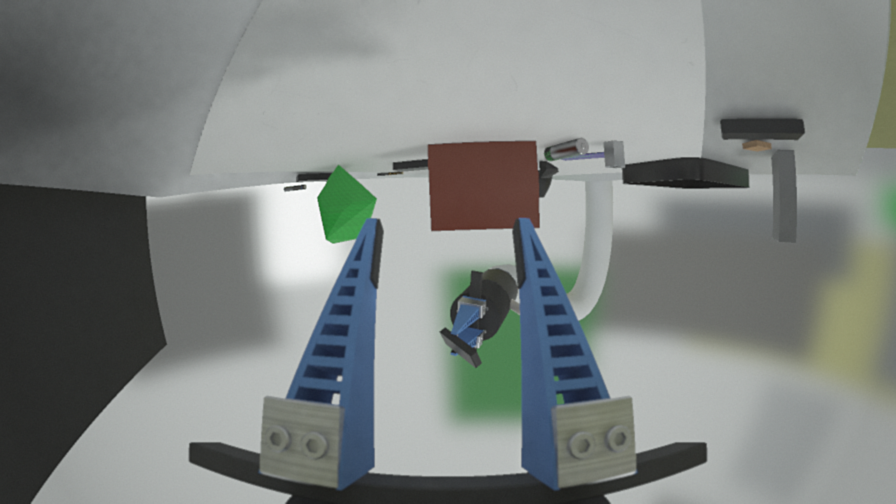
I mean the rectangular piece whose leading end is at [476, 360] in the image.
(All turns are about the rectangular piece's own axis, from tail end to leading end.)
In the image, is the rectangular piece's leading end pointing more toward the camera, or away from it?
toward
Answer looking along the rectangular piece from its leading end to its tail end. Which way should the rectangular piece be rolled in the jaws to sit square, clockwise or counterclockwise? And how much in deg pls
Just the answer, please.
clockwise, 26°
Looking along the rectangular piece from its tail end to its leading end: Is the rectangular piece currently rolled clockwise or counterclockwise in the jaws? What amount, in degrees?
clockwise, 26°
